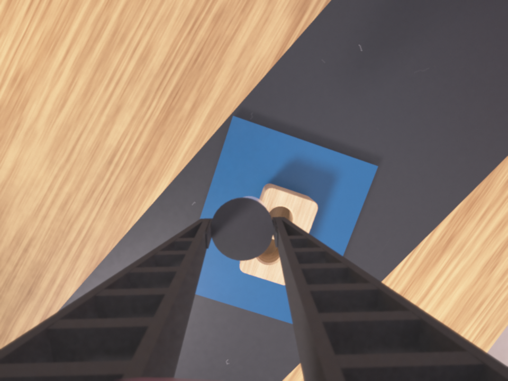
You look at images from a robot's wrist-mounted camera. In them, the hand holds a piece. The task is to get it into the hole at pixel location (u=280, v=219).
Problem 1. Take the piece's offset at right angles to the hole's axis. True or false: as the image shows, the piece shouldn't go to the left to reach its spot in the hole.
True

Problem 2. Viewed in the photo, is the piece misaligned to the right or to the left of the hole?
Left

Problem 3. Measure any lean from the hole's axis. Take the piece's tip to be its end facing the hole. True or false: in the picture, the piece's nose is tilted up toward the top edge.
False

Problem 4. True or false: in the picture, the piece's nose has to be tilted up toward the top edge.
True

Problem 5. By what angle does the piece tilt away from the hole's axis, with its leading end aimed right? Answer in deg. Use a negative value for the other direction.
3

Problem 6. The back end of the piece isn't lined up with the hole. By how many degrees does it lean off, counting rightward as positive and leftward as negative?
-3°

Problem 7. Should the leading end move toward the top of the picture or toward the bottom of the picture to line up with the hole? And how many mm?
down, 20.5 mm

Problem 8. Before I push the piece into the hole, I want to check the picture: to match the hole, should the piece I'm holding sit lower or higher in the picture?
lower
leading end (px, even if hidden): (249, 214)
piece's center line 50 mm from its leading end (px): (242, 229)
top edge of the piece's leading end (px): (249, 197)
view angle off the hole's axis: 15°
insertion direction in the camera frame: [-0.02, -0.14, 0.99]
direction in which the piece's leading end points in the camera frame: [0.04, -0.03, 1.00]

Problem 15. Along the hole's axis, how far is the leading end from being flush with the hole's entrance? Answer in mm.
Can't tell exactly when looking along the axis: roughly 70 to 95 mm. A look from the side would help.
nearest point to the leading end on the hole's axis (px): (294, 251)
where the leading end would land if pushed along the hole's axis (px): (248, 193)
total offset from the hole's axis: 32.1 mm
